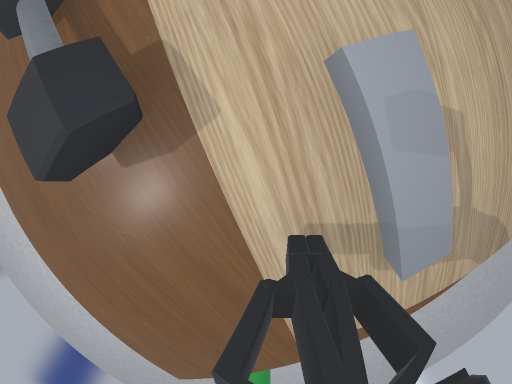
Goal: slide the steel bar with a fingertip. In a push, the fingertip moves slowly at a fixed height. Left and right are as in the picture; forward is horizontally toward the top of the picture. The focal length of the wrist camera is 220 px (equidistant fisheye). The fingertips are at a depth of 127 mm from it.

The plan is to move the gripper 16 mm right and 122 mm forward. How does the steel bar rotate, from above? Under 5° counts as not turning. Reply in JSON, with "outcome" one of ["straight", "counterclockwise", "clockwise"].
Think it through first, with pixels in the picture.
The push goes from [303, 249] to [344, 33].
In the picture, it goes mostly up.
The center of mass is at [407, 167].
The push's line passes left of the center of mass.
Pushing up, left of the center of mass, turns it clockwise.
Answer: {"outcome": "clockwise"}
